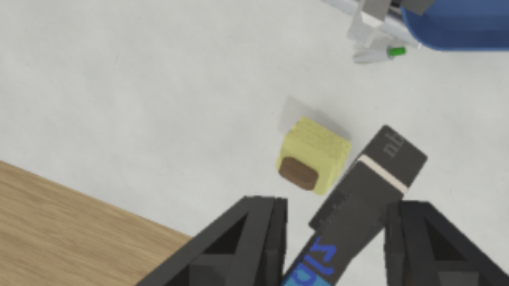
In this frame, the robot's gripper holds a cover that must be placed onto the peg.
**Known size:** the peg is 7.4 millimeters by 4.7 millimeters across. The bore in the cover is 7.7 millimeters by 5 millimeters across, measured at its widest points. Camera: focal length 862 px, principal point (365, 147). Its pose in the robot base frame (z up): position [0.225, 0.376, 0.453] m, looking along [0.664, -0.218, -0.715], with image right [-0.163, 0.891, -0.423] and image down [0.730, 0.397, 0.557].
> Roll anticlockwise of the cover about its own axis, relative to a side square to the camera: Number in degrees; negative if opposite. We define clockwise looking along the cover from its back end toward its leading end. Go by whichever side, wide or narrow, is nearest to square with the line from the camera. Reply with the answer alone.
-5.2

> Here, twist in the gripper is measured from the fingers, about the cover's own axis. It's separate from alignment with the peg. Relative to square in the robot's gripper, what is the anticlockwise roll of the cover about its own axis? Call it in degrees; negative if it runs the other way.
-26.2

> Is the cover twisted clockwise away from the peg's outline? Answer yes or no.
Yes

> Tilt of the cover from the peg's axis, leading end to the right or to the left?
right

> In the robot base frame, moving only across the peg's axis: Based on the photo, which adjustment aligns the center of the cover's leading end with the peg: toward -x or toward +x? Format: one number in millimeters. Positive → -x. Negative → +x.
4.7

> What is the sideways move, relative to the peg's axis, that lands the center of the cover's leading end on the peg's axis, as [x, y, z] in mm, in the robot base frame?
[-4.7, -10.9, 3.1]

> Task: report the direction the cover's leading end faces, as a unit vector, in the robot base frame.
[-0.05, 0.00, -1.00]

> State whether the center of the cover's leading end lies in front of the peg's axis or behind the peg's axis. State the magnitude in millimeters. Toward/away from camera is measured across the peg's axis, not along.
3.9 mm behind

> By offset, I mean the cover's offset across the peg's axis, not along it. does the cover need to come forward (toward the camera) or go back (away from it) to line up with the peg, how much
forward, 3.9 mm
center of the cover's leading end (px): (391, 157)
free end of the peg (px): (363, 33)
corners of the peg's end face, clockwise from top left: (363, 22), (374, 27), (363, 45), (352, 39)
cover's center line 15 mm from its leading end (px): (353, 213)
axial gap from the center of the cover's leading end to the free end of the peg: 24.7 mm
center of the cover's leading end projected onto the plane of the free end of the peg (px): (416, 67)
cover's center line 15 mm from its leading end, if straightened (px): (373, 223)
